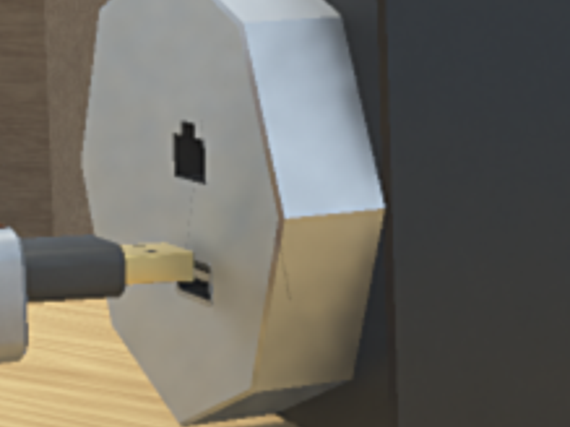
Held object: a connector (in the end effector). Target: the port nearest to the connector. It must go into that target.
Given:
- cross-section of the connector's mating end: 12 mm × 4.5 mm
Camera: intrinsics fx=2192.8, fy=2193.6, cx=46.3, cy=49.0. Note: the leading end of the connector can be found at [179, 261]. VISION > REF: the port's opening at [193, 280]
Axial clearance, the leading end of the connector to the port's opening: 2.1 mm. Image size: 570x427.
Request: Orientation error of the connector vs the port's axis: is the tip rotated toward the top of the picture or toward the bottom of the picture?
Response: down

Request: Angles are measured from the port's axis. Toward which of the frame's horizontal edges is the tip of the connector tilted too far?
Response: Toward the bottom edge

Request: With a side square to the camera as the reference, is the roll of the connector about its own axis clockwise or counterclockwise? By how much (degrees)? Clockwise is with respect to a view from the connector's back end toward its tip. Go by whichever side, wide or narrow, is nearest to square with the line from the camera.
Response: clockwise, 9°

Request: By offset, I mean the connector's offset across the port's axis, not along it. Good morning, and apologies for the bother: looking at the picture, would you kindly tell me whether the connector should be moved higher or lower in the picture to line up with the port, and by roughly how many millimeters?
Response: Lower, by 3 mm

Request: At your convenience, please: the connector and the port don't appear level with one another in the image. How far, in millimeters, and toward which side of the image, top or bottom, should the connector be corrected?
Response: Toward the bottom, 3 mm
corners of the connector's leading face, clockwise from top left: [165, 242], [194, 252], [194, 280], [165, 270]
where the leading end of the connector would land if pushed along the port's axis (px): [191, 259]
